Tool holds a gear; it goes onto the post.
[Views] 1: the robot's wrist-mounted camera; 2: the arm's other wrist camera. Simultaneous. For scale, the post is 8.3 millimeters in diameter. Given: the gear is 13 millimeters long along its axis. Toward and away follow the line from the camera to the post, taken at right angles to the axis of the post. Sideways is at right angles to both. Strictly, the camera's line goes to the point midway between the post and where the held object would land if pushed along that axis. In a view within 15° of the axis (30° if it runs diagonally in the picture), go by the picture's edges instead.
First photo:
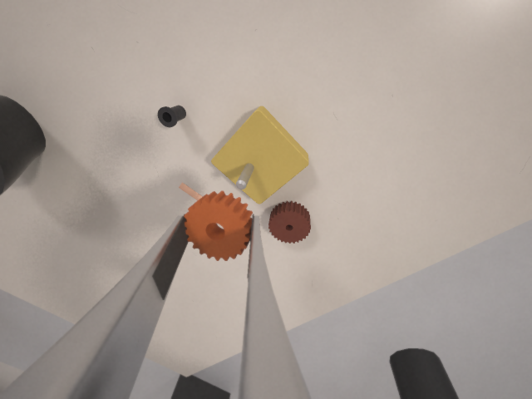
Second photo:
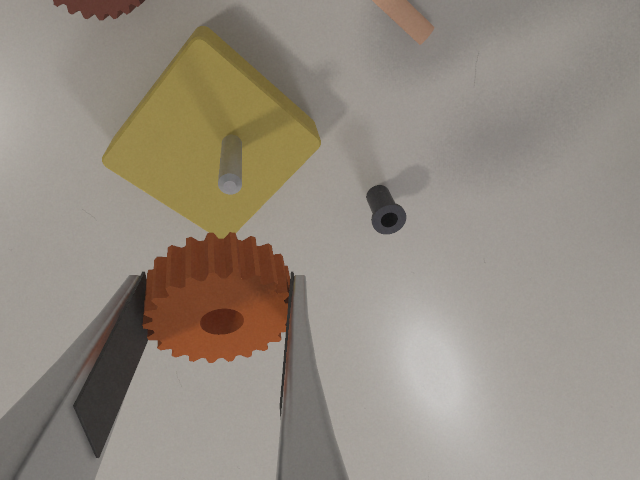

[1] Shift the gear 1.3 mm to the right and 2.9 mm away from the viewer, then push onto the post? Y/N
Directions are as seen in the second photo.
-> No. That move goes the wrong way. Tilt the gear's rear end 5 degrees to the left and 9 degrees toward the viewer, pivoting on its leading end. Move the gear 1.3 mm to the right and 2.9 mm toward the viewer. Then push it straight on.
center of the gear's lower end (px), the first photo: [224, 220]
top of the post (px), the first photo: [240, 186]
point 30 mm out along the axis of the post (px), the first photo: [230, 207]
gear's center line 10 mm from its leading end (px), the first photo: [217, 229]
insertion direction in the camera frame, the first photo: [0.13, -0.52, 0.84]
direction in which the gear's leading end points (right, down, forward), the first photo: [0.19, -0.36, 0.91]
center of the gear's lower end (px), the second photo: [220, 282]
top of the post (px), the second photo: [229, 186]
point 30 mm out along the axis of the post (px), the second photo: [227, 235]
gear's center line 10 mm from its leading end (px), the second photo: [221, 312]
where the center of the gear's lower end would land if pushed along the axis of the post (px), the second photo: [225, 193]
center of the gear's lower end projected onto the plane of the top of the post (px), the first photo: [242, 183]

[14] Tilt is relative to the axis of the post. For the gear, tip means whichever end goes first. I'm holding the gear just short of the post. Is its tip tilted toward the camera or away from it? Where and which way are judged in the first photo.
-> Away from the camera.

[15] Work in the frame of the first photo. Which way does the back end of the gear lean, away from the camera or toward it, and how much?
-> Toward the camera, 7 degrees.

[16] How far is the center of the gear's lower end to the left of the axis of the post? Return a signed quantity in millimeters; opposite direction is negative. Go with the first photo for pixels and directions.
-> -0.4
